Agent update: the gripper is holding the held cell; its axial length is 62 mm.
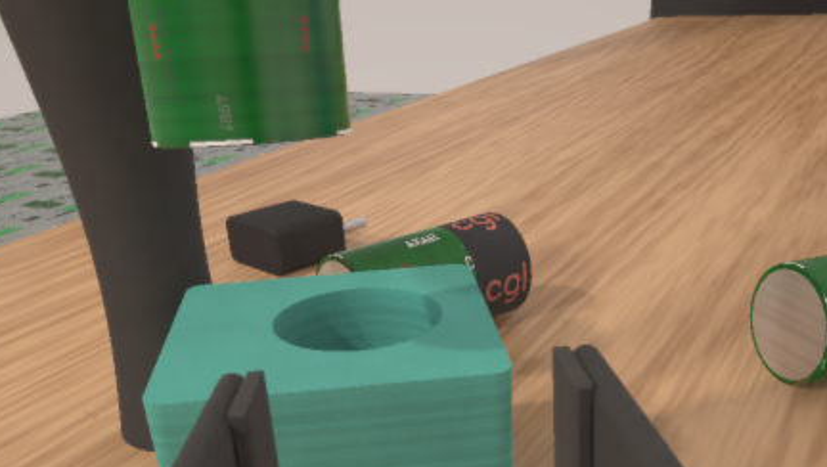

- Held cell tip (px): (254, 140)
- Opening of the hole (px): (357, 317)
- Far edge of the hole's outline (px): (351, 289)
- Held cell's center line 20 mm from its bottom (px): (236, 8)
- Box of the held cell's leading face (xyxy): [153, 132, 350, 149]
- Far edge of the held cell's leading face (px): (257, 135)
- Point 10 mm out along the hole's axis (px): (352, 269)
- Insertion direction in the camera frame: [0.05, 0.86, 0.50]
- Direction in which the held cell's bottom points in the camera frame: [0.06, 0.92, 0.39]
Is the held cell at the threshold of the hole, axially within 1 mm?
No
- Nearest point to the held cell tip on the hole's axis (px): (337, 120)
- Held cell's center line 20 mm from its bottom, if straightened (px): (234, 8)
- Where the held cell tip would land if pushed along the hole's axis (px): (285, 348)
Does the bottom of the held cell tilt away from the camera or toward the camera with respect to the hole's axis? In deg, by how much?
Toward, 7°
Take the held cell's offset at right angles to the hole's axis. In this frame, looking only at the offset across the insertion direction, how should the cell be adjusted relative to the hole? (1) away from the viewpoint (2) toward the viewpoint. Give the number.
1
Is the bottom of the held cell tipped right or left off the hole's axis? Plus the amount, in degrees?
Left, 1°
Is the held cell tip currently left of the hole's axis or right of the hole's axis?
Left
